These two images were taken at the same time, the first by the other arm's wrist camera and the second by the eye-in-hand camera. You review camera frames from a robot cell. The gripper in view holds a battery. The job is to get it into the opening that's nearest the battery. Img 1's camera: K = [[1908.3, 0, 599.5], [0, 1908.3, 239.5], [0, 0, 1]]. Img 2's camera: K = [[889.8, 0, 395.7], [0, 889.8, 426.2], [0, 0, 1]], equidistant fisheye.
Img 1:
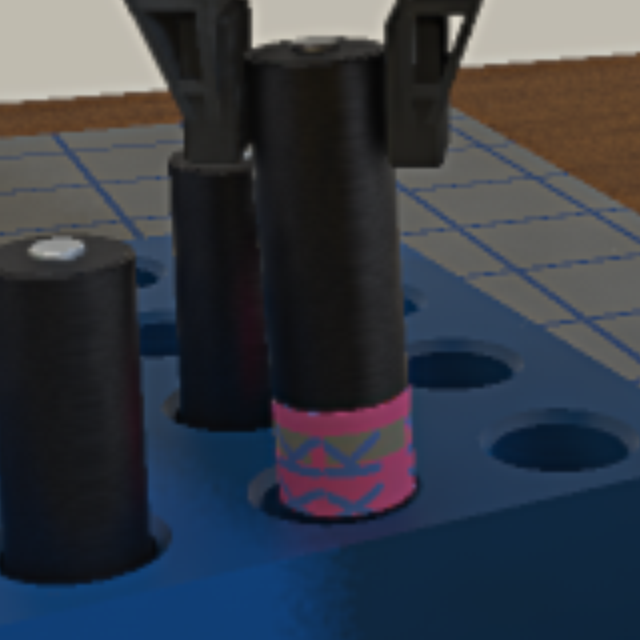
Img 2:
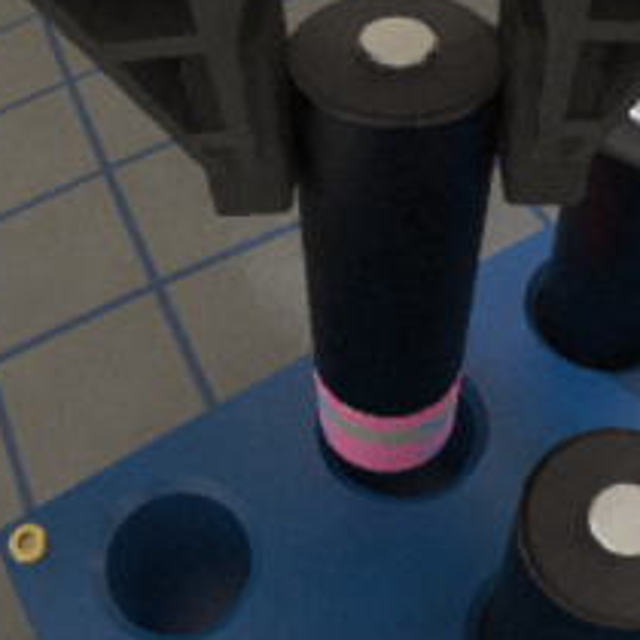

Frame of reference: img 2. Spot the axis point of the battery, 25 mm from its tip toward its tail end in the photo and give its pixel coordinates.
[389, 320]

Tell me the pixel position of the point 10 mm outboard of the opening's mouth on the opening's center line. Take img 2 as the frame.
[401, 392]

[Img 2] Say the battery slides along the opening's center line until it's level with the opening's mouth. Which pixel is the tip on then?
[387, 413]

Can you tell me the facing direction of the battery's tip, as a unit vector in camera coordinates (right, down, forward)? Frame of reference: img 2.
[-0.02, 0.47, 0.88]

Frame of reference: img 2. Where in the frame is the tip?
[386, 411]

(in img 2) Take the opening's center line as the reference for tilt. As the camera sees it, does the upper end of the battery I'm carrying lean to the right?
Yes

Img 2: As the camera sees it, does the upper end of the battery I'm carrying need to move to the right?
No

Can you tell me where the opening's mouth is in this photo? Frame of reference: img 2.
[402, 424]

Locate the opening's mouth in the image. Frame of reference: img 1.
[334, 487]

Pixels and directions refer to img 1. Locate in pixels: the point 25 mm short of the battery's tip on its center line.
[336, 339]

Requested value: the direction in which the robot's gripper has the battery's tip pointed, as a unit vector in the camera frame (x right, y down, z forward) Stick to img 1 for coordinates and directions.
[0.03, 0.96, 0.29]

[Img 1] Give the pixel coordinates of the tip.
[348, 489]

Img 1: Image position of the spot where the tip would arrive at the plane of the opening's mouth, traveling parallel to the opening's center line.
[348, 493]

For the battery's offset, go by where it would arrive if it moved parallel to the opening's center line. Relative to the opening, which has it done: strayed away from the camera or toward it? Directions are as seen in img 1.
toward
